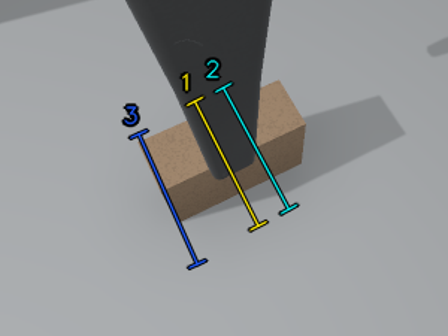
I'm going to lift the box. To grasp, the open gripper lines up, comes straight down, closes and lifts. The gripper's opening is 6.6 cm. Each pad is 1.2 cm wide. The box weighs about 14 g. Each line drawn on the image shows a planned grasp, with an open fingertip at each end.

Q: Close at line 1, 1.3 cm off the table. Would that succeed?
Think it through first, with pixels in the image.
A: Open fingertips: [194, 101] and [258, 225]
Way in: clear.
The fingers overlap it by 2.7 cm from their tips.
Width at the pads: 2.2 cm
Once gripped, the pads press on it head-on.
Weight: about 14 g
Center of mass: [226, 153], 0.1 cm horizontally from the middle of where it's gripped
The pads can hold that.
Answer: Yes
